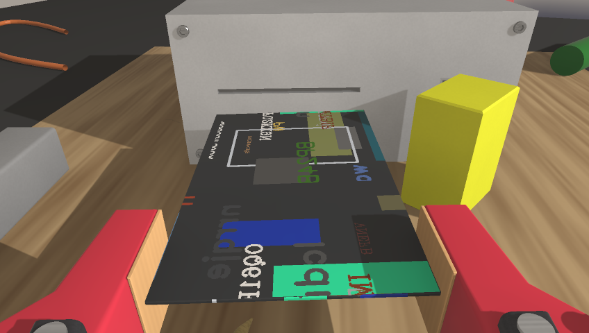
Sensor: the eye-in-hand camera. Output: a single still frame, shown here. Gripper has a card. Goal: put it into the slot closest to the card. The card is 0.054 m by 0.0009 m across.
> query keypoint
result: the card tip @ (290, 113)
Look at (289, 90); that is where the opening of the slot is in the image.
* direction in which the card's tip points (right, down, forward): [-0.01, -0.51, 0.86]
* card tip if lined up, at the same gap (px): (289, 101)
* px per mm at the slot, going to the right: 2.6
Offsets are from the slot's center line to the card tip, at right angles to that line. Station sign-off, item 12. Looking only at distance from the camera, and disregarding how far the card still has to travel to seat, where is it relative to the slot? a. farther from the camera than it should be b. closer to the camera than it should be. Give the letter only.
a
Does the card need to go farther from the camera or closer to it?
Closer to the camera, by 4.4 mm.
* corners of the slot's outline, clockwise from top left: (218, 89), (359, 87), (358, 92), (219, 94)
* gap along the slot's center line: 11.7 mm
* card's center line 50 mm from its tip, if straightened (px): (291, 189)
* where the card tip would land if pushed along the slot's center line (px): (290, 101)
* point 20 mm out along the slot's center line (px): (289, 110)
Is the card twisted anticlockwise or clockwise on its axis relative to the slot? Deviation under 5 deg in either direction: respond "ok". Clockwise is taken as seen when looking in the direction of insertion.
ok
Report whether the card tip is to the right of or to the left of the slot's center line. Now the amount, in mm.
right, 0.3 mm
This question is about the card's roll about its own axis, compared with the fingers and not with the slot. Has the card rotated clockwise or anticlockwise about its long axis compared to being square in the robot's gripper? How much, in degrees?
anticlockwise, 1 deg
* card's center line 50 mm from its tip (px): (291, 189)
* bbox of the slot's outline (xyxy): [218, 87, 359, 94]
